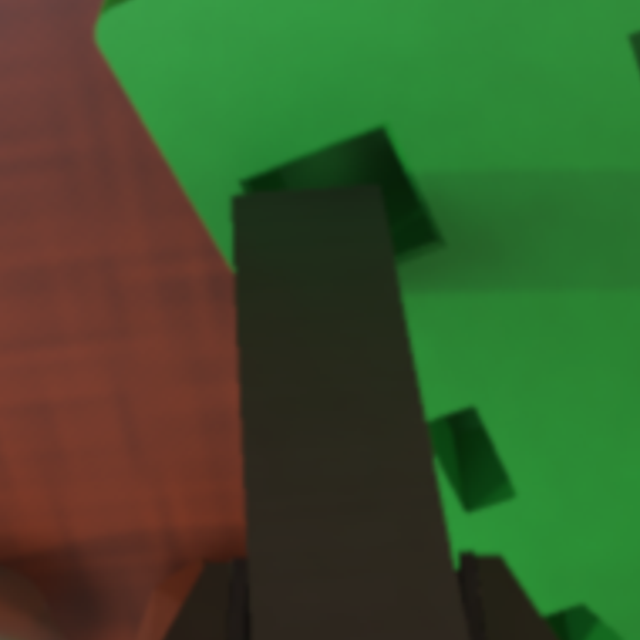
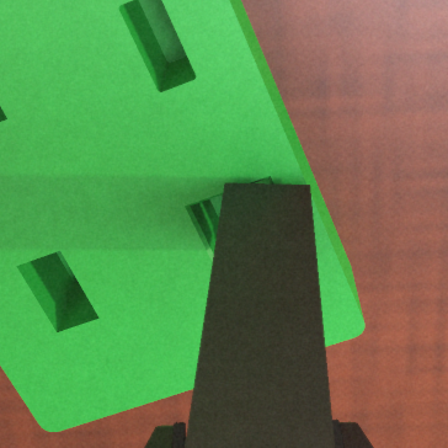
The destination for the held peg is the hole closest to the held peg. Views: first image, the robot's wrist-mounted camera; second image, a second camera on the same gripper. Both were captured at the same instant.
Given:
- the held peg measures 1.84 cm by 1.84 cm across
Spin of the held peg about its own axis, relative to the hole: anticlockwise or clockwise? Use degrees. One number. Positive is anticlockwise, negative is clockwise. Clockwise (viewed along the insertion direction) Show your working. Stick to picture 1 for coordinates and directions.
Across its leading end, its midline runs from (235, 255) to (379, 245)
Matched to the hole, that would run from (242, 277) to (374, 223)
So it's rolled about 22° clockwise
Final answer: -22
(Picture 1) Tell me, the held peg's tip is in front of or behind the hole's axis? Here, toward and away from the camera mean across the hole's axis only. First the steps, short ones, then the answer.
Picture 1: leading end at (307, 250), hole at (344, 213)
Picture 2: leading end at (266, 221), hole at (244, 228)
Let g be the gap along the axis, d the offset away from picture 1's camera, and s the offset to the right in picture 1
s ≈ -5.0 mm
In picture 1 it looks 4.3 mm out along the axis: 0.52 g + 0.86 d + 0.02 s = 4.3
In picture 2 it looks -1.5 mm out along the axis: 0.54 g - 0.84 d + 0.01 s = -1.5
Solving: g = 2.7 mm, d = 3.5 mm
Final answer: Behind
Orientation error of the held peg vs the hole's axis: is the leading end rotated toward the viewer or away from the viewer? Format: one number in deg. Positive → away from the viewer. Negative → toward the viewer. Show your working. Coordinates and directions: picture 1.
If it were straight, the held peg would be seen about 33° from end-on
It's seen about 34° from end-on
Its back end leans 34 - 33 = 1° away from the viewer, so its leading end points toward the viewer
Final answer: -1
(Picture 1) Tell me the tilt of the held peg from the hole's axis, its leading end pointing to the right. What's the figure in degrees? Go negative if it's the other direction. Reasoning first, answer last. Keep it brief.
Leading end at (307, 250)
50 mm back along its center line: (340, 527)
If it were straight, that would be at (318, 520)
The difference has a component of 21.9 px to the right
At about 9.96 px/mm, that's 21.9 / 9.96 = 2.2 mm
Its back end leans asin(2.2 / 50) = 3° that way, so its leading end points to the left
Final answer: -3
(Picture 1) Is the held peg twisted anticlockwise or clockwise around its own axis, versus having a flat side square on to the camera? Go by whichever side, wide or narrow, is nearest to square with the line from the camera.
Clockwise
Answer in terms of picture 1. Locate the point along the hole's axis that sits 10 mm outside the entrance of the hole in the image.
(347, 255)
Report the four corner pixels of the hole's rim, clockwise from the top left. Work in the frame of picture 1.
(246, 183), (384, 128), (439, 244), (307, 293)
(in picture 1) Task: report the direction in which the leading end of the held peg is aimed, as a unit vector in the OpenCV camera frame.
[-0.11, -0.75, 0.66]
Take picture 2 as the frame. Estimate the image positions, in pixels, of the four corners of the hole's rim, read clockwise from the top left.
(189, 208), (268, 180), (297, 247), (221, 273)
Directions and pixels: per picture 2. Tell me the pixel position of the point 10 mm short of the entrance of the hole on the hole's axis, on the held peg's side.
(244, 254)
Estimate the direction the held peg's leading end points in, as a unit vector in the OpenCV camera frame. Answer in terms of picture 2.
[0.05, -0.33, 0.94]
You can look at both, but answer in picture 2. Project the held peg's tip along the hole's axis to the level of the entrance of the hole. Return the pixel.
(266, 214)
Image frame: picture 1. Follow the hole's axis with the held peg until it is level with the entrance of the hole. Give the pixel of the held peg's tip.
(307, 238)
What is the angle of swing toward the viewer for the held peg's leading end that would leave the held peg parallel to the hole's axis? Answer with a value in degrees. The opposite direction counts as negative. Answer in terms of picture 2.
1
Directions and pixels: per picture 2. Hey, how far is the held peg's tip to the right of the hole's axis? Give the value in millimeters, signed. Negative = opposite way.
5.0
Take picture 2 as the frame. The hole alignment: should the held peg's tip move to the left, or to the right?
Left
